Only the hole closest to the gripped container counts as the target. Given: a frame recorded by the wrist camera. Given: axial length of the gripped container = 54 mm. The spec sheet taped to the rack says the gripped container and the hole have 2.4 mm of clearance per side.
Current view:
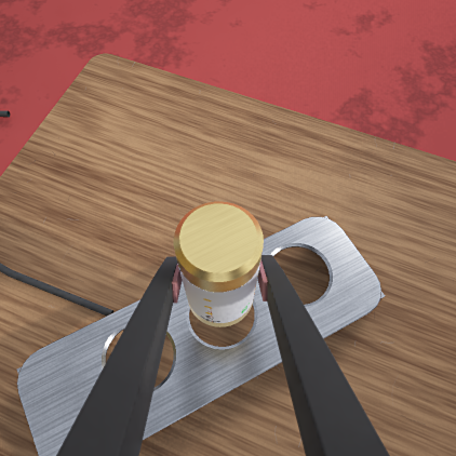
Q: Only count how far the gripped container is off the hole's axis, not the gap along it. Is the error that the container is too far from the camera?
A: No
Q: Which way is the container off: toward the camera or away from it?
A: Toward the camera, 2.1 mm.
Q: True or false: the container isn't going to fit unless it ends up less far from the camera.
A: False
